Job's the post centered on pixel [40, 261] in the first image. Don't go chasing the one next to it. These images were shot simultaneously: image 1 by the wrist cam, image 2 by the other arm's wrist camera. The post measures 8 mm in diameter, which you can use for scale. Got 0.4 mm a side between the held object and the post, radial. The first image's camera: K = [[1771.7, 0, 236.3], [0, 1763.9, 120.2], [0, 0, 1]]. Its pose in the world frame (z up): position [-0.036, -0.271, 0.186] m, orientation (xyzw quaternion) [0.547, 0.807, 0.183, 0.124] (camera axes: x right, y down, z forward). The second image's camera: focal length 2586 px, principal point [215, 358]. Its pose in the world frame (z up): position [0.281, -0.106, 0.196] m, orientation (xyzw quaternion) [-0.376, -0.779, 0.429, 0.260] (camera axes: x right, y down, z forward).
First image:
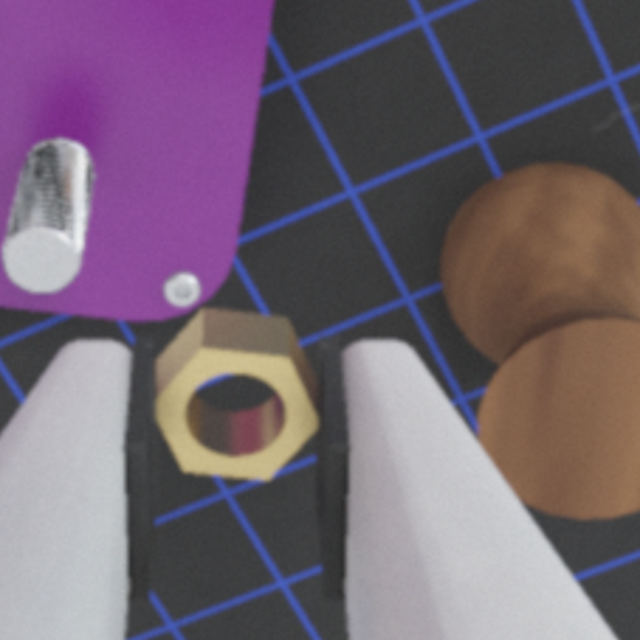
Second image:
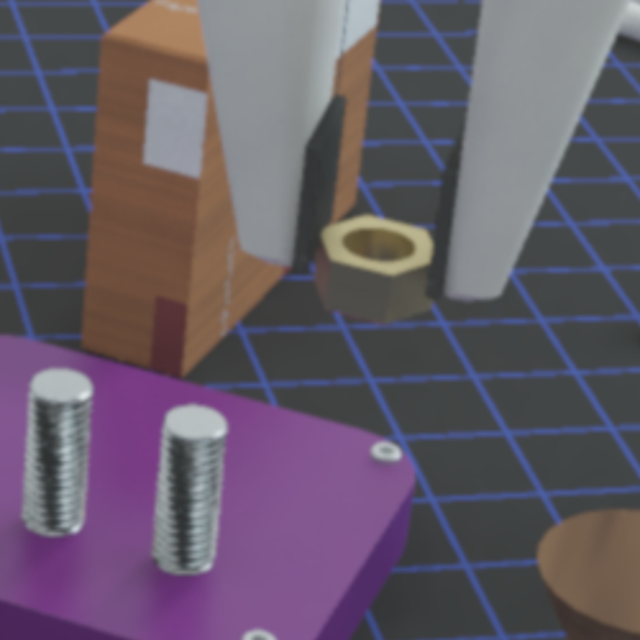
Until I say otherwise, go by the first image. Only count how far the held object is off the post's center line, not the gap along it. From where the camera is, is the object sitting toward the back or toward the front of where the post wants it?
front
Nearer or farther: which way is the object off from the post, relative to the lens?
Nearer
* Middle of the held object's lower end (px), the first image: [235, 371]
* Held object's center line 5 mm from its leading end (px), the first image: [235, 403]
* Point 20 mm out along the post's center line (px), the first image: [18, 372]
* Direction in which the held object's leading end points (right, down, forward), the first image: [0.00, -0.43, 0.90]
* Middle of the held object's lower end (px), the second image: [372, 295]
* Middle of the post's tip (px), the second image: [195, 421]
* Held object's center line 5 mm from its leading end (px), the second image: [377, 258]
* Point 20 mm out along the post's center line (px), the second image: [208, 278]
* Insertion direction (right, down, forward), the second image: [-0.08, 0.86, 0.50]
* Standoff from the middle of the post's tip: 21.3 mm
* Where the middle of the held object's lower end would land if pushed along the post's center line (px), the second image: [352, 448]
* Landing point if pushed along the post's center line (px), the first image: [235, 253]
